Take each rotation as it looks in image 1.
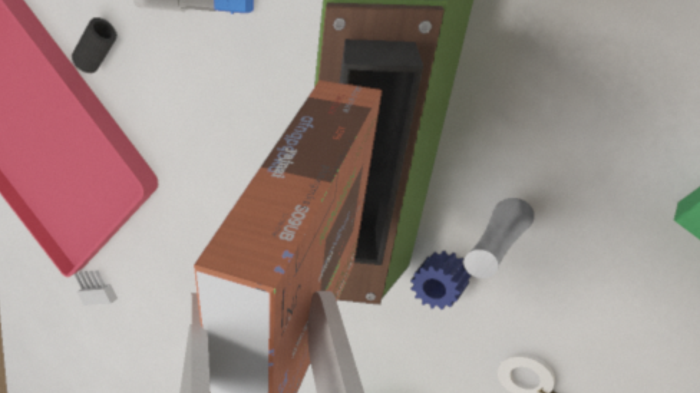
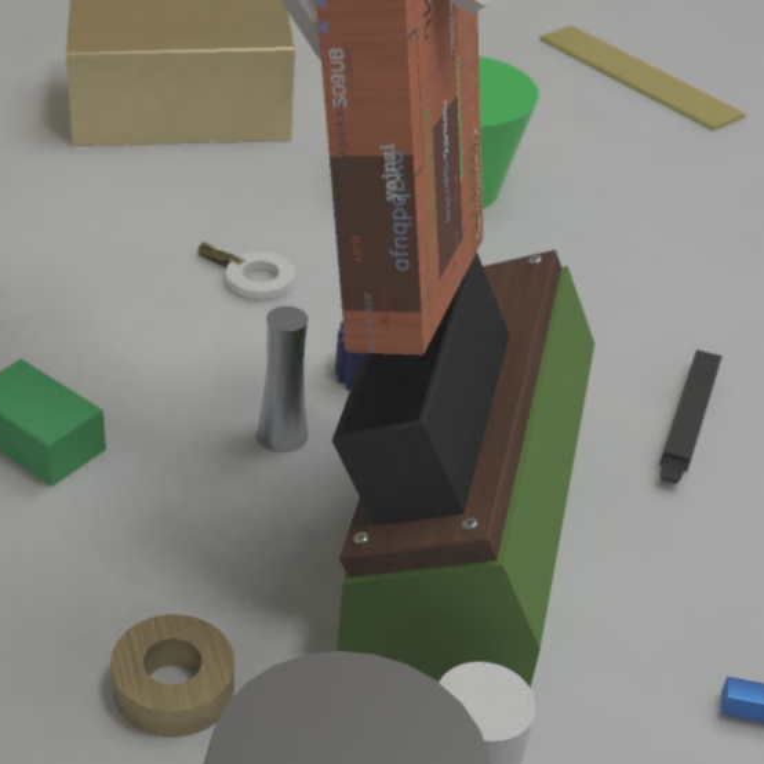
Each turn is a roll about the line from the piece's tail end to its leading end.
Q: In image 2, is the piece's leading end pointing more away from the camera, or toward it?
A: Away
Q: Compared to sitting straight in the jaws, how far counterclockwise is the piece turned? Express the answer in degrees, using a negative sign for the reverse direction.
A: 6
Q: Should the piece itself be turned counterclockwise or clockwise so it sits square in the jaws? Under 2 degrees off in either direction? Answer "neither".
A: Clockwise
